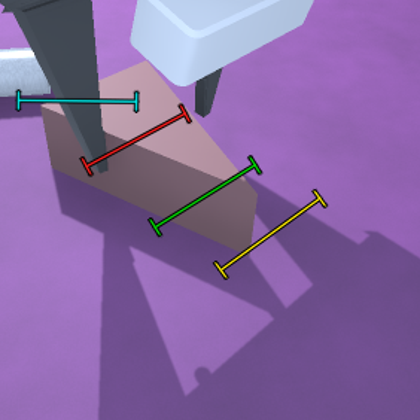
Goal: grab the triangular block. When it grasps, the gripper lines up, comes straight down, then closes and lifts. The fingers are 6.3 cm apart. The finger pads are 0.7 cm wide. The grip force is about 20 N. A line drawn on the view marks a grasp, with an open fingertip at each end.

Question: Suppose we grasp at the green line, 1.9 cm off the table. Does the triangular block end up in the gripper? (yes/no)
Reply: yes
